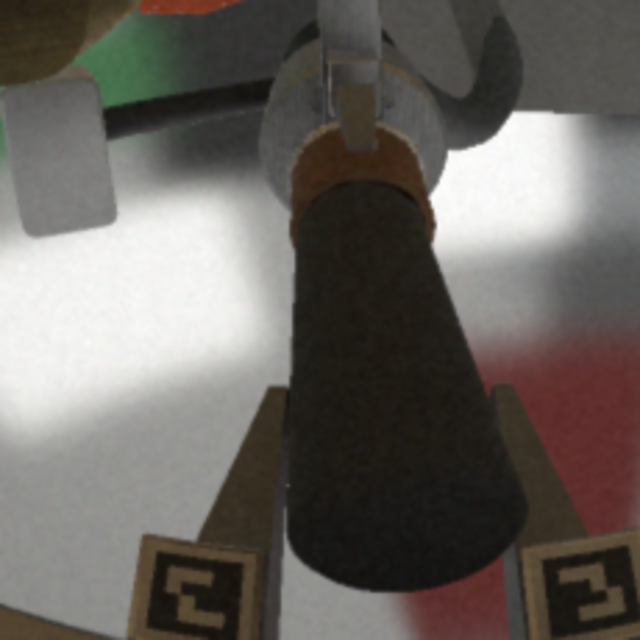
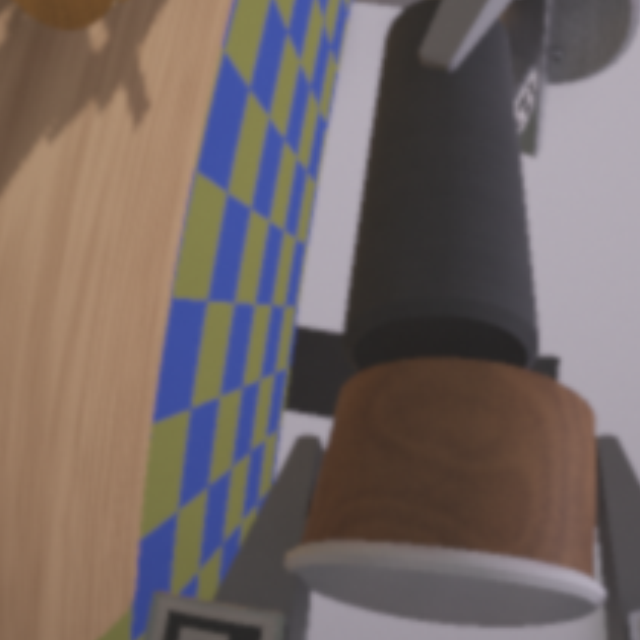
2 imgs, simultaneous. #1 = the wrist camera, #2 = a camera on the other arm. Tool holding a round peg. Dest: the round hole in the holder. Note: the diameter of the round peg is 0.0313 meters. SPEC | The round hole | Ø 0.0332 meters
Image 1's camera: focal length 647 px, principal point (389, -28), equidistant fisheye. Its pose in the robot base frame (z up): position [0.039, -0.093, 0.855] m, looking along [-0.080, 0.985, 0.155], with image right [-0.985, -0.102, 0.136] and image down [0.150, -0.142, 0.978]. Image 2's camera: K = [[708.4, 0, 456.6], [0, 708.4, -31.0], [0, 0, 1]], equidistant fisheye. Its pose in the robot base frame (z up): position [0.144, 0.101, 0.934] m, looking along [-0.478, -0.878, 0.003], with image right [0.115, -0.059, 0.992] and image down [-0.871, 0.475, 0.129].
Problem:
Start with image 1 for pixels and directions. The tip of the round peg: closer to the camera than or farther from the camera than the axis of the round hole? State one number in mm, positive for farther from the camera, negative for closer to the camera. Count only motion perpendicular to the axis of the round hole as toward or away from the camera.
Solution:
-5.2
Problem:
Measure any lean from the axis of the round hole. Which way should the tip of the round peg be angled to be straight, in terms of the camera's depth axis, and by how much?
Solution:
Toward the camera, 7°
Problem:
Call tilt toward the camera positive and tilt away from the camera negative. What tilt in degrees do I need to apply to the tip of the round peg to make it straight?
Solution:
+7°
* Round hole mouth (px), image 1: (363, 233)
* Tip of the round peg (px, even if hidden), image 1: (360, 237)
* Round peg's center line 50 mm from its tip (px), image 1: (380, 366)
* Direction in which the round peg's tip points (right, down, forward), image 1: [-0.11, -0.08, 0.99]
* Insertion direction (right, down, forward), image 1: [-0.11, -0.20, 0.97]
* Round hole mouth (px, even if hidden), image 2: (466, 419)
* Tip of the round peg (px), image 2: (440, 361)
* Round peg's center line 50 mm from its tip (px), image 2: (444, 151)
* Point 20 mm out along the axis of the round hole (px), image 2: (479, 314)
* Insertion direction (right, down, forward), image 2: [-0.11, 0.47, -0.88]
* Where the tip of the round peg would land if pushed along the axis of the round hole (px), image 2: (432, 412)
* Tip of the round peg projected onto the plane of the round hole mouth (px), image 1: (358, 217)
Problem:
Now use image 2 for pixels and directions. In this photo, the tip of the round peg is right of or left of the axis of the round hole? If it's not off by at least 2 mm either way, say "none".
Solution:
Left
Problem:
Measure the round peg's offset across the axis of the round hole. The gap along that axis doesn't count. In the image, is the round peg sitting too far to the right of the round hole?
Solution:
No
